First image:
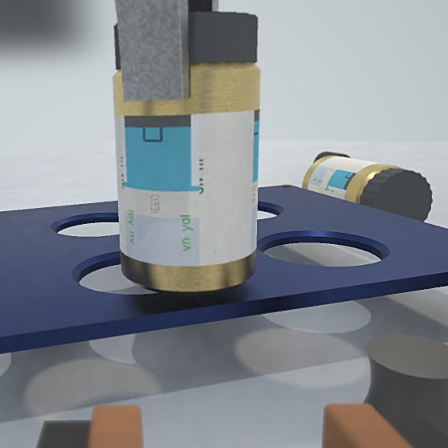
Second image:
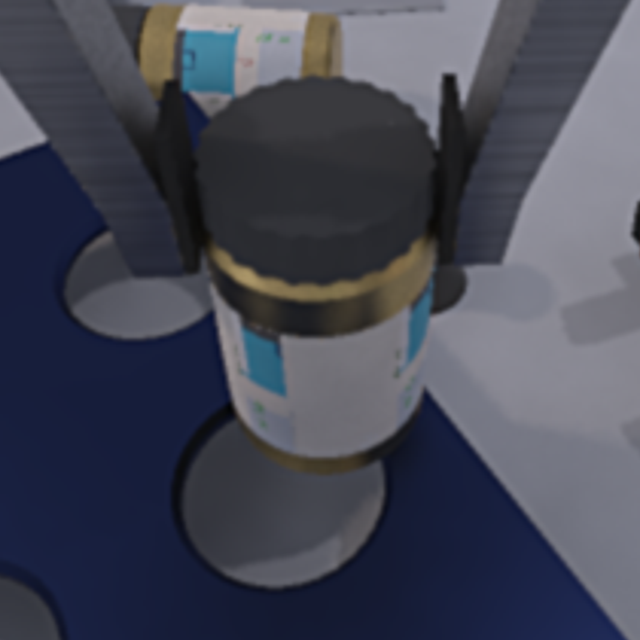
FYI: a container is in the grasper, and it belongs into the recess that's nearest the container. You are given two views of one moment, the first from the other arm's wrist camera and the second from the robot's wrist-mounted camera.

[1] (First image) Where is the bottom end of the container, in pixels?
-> (187, 272)
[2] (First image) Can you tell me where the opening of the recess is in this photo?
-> (139, 268)
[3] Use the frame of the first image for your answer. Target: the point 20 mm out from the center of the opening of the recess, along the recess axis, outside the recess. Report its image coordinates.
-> (136, 214)
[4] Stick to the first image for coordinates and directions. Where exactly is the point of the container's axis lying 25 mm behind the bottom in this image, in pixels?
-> (186, 197)
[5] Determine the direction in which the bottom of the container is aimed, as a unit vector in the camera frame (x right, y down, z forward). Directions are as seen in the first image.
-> [0.04, 0.96, 0.26]
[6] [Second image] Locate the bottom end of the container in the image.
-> (329, 392)
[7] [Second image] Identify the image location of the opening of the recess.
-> (283, 479)
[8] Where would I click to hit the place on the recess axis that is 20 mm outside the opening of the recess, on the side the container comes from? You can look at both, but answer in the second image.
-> (276, 433)
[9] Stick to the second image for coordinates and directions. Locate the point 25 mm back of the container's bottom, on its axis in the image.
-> (326, 328)
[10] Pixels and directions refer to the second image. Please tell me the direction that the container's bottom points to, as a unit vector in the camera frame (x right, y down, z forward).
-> [-0.05, 0.70, 0.71]
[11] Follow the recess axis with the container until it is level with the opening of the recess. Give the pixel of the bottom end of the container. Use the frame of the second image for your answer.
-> (330, 400)
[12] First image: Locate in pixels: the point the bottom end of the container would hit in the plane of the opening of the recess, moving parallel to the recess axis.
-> (187, 282)
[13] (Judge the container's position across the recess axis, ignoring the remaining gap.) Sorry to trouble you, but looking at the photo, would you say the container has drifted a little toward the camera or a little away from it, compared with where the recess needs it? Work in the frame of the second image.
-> away
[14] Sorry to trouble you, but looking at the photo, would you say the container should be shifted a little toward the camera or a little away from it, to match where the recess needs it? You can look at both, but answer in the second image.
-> toward
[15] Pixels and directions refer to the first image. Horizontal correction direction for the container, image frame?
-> left
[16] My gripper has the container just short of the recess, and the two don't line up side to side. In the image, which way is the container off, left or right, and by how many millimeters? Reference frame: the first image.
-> Right, 16 mm
